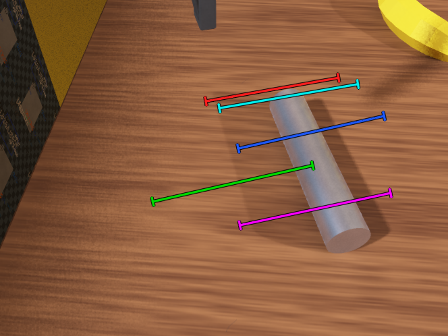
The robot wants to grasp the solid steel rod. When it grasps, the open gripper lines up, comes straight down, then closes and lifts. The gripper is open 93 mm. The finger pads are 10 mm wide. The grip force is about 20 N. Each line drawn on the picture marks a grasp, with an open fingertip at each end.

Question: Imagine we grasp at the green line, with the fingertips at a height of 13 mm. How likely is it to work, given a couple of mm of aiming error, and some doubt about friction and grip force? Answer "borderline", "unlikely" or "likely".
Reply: unlikely
